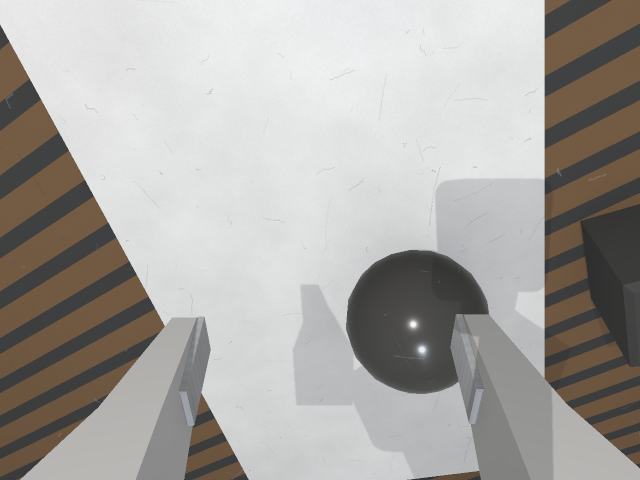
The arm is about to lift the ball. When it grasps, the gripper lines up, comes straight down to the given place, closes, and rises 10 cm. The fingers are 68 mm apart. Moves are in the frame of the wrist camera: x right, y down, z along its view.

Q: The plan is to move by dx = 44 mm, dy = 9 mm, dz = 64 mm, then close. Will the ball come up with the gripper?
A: No

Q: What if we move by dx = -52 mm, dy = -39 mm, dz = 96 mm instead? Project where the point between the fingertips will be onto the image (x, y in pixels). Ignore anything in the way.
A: [208, 209]

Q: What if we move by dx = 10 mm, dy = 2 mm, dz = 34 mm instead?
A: [358, 322]

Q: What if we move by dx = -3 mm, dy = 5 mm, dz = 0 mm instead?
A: [320, 348]
